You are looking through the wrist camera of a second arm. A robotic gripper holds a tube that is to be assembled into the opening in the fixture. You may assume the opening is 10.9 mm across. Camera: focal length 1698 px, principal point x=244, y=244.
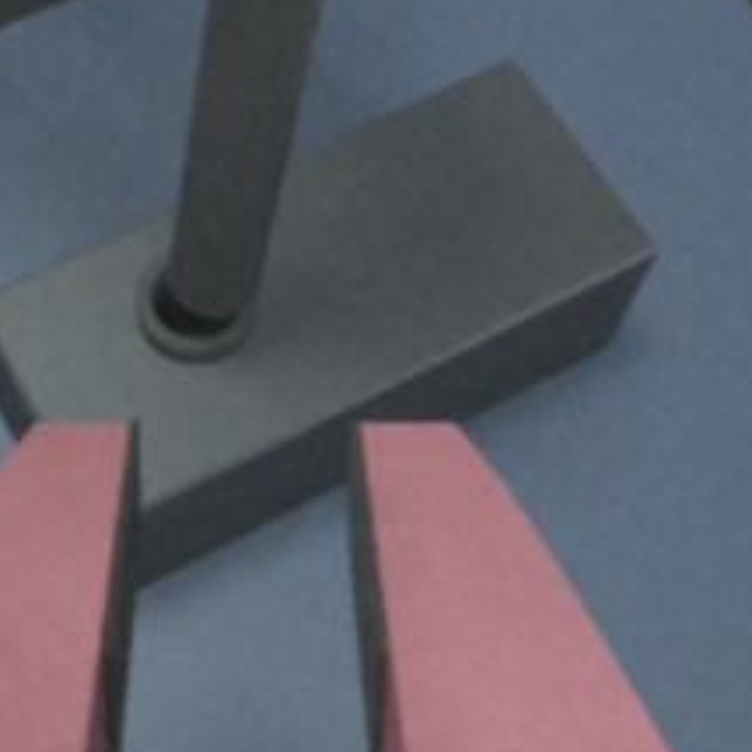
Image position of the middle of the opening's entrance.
x=196, y=296
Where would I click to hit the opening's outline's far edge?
x=199, y=256
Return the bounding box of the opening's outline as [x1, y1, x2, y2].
[151, 256, 241, 336]
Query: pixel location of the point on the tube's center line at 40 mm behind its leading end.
x=256, y=50
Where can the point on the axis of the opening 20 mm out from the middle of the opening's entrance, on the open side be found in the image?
x=200, y=212
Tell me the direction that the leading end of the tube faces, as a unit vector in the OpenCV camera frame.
[-0.12, 0.56, 0.82]
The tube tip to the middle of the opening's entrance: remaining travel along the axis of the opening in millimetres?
8.9 mm
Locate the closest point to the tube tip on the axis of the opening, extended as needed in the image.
x=198, y=260
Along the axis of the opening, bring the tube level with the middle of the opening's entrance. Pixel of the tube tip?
x=210, y=313
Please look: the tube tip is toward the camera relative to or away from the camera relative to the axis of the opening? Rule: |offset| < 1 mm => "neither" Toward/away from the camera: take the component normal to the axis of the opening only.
Toward
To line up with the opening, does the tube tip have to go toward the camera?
No
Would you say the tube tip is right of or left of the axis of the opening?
Right
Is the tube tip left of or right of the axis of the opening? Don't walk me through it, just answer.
Right
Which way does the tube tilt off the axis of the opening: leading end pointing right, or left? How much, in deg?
Left, 3.9°
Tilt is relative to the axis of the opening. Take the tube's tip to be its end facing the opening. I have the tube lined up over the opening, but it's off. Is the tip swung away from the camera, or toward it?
Toward the camera.
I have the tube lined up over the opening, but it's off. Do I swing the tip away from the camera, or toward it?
Away from the camera.
